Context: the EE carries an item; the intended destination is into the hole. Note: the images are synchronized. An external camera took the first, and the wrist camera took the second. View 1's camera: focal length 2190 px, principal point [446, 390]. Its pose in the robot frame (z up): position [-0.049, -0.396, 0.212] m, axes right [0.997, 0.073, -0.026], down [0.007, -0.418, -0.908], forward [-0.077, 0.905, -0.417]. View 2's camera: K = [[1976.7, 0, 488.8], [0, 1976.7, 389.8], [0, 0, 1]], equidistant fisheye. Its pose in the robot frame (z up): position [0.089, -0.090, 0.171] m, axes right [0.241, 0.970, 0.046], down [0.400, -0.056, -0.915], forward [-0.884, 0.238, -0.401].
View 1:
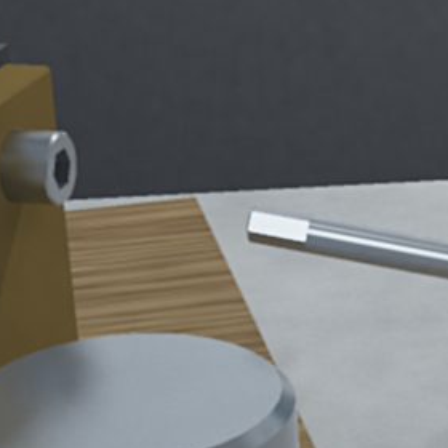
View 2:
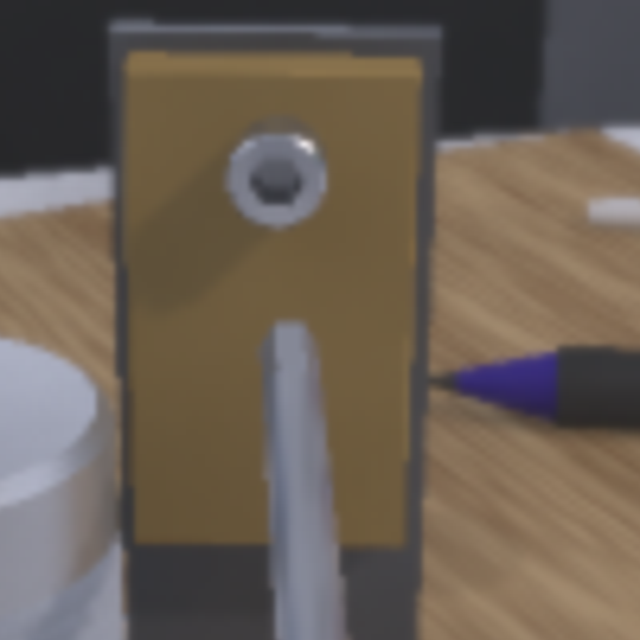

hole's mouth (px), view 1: [62, 168]
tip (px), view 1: [251, 223]
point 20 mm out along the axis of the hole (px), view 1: [174, 175]
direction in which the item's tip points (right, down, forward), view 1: [-0.98, -0.19, 0.11]
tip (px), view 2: [288, 343]
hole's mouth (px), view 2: [276, 182]
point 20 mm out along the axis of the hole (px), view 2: [269, 235]
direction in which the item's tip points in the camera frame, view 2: [-0.12, -0.54, 0.83]
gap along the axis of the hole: 31.7 mm
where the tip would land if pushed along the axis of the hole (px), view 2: [297, 246]
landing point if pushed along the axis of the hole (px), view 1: [73, 211]
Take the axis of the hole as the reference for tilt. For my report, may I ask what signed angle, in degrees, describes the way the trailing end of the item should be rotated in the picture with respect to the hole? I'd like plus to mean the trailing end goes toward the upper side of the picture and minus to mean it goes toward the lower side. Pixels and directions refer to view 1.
+7°
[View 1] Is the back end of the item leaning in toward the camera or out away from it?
away
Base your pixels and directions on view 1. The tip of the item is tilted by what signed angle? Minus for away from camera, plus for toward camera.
+7°
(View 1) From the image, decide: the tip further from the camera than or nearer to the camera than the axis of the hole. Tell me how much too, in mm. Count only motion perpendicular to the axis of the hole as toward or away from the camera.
further, 5.5 mm
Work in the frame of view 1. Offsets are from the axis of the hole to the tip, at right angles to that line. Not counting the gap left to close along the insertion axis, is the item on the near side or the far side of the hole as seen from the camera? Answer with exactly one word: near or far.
far
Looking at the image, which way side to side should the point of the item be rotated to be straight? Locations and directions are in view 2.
Right
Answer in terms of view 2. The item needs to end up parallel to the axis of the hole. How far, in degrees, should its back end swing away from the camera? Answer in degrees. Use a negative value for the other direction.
-8
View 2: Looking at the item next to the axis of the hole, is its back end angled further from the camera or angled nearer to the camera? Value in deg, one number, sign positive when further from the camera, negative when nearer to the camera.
+8
